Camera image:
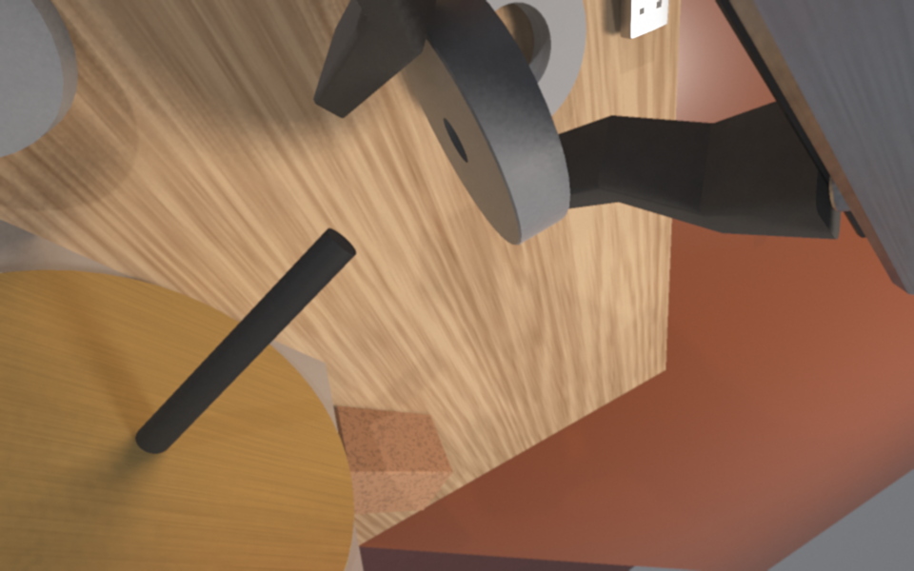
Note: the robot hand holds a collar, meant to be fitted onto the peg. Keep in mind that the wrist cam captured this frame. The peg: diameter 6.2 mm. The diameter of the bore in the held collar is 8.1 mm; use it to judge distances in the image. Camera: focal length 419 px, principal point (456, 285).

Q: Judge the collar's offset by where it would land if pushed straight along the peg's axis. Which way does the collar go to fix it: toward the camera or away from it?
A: Toward the camera, 4 mm.
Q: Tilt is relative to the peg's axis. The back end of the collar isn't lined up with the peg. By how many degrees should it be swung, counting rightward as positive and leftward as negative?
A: -15°
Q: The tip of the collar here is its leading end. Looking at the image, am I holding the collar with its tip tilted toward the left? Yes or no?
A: Yes
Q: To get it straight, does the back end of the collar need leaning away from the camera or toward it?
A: Toward the camera
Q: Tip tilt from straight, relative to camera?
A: 6° toward the camera.
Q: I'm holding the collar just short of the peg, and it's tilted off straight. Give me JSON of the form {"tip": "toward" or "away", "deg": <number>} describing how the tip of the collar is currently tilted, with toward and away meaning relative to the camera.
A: {"tip": "toward", "deg": 6}
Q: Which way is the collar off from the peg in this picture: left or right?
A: right
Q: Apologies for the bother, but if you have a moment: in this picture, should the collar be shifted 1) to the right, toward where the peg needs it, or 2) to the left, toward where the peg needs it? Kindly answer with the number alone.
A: 2
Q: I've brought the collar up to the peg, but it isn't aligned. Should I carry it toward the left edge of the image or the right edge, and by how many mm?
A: The left edge, 2 mm
